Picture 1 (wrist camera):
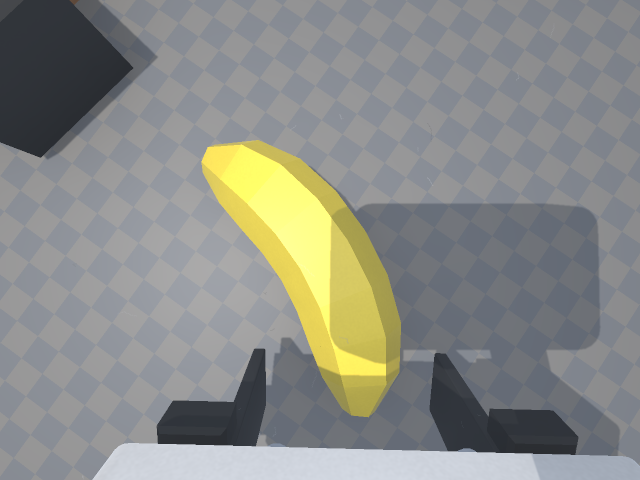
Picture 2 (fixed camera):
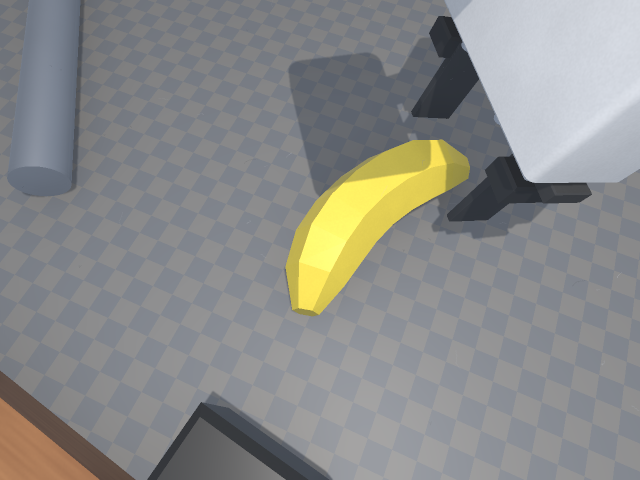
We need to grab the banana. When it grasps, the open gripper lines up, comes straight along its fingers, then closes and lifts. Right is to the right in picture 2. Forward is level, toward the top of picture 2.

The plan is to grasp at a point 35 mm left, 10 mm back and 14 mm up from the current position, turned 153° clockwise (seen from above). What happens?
The fingers miss it, and close on air.

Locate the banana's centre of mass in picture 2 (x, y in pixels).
[372, 206]
